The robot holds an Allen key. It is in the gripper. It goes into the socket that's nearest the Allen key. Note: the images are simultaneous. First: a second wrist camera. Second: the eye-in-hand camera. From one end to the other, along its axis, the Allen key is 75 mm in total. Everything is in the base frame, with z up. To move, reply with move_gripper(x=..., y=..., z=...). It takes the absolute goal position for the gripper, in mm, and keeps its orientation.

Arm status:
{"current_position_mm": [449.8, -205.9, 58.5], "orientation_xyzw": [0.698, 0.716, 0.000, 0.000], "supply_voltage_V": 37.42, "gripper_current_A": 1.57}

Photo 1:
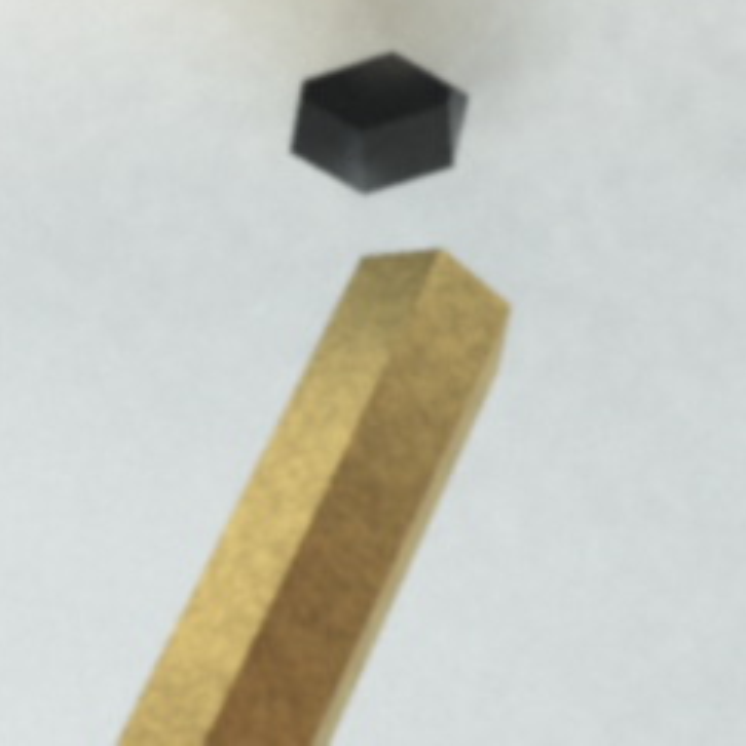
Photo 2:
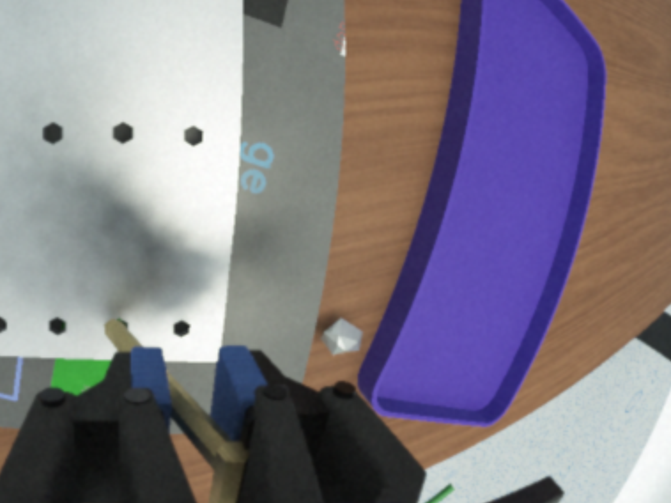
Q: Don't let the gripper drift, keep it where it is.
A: move_gripper(x=449.8, y=-205.9, z=58.5)
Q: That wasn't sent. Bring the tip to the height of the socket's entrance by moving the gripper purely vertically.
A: move_gripper(x=449.8, y=-205.9, z=52.1)
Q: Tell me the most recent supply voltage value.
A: 37.42 V
